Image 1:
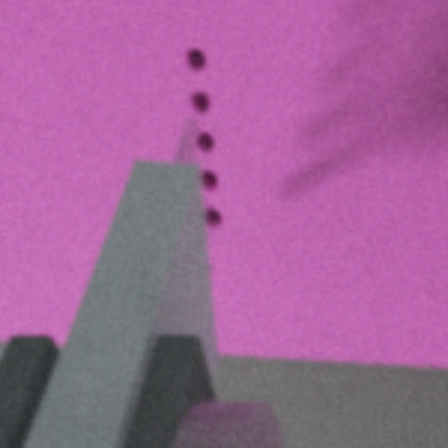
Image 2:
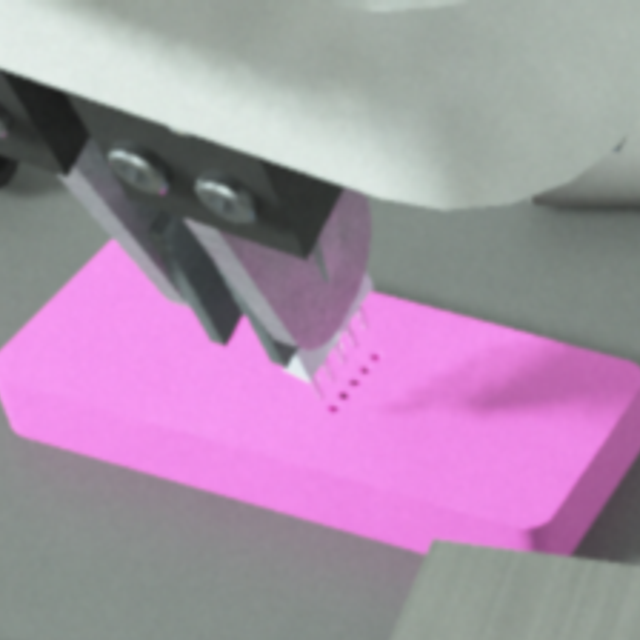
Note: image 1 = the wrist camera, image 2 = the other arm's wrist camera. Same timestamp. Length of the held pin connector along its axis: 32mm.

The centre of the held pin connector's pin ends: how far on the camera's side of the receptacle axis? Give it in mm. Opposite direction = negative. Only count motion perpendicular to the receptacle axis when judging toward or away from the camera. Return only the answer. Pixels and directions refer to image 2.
3.0

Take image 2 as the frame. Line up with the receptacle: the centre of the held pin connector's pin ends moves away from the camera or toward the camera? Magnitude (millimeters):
Away, 3.0 mm

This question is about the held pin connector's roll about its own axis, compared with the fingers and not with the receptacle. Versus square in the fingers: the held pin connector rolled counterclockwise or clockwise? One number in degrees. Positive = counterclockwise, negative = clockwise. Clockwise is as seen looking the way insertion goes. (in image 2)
-6

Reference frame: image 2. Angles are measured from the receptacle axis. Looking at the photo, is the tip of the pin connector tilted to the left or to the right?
To the right.

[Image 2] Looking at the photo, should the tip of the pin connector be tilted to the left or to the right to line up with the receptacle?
To the left.

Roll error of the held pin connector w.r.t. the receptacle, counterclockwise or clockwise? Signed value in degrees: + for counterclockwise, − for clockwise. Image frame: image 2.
-6

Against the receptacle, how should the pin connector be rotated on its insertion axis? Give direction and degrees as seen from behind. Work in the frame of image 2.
Anticlockwise 6°

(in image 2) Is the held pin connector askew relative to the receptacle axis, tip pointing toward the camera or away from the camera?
Away

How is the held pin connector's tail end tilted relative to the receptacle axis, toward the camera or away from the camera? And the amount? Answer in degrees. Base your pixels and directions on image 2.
Toward, 21 degrees
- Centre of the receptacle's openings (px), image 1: [204, 141]
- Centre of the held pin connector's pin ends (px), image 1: [200, 200]
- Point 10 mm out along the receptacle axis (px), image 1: [150, 164]
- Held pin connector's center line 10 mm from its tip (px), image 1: [173, 292]
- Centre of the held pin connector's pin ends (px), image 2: [344, 361]
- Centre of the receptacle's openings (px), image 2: [355, 382]
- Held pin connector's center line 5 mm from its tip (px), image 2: [334, 339]
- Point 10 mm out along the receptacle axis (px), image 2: [340, 314]
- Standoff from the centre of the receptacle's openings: 5.7 mm
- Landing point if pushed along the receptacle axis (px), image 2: [353, 399]
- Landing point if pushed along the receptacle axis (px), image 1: [226, 185]
